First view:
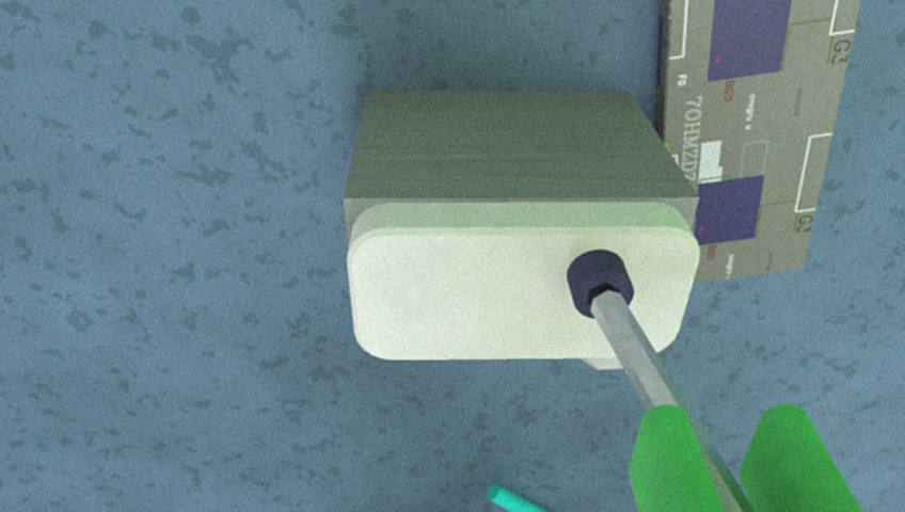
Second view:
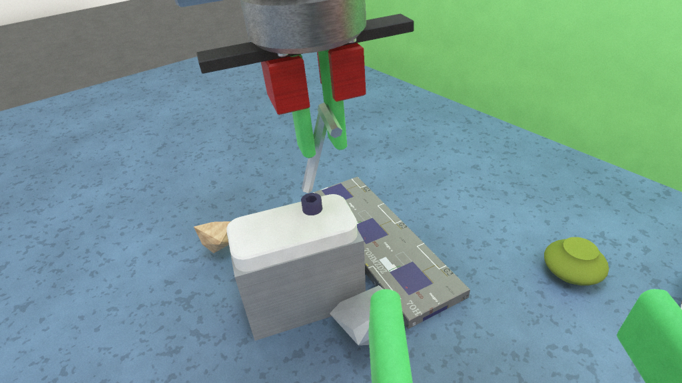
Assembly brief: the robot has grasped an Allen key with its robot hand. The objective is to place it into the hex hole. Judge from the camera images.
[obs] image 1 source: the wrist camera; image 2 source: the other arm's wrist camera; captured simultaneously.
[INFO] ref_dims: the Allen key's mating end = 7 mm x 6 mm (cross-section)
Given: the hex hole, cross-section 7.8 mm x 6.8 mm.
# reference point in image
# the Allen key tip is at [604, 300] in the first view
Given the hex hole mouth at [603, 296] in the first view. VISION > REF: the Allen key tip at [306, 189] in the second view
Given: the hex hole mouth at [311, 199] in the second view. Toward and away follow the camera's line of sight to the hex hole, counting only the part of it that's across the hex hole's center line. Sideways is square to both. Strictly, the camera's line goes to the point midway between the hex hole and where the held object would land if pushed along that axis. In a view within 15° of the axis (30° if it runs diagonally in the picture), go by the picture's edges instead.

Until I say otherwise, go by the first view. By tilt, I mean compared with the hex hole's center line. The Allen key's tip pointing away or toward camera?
toward
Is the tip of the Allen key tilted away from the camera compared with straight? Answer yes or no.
no
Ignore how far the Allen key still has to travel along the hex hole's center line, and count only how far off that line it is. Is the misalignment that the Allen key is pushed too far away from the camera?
No
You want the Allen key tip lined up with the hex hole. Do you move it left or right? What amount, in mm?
0.1 mm right
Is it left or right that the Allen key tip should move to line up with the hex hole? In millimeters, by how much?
0.1 mm right
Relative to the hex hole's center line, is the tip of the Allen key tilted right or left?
Left
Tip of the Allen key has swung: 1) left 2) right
1
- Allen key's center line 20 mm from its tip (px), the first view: [650, 378]
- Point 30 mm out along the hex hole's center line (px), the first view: [639, 402]
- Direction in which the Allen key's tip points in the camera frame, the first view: [-0.26, -0.68, 0.69]
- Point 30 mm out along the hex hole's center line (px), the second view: [306, 160]
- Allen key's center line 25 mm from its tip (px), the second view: [313, 159]
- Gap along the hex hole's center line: 5.5 mm
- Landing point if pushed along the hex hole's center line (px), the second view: [307, 196]
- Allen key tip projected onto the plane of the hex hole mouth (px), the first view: [599, 284]
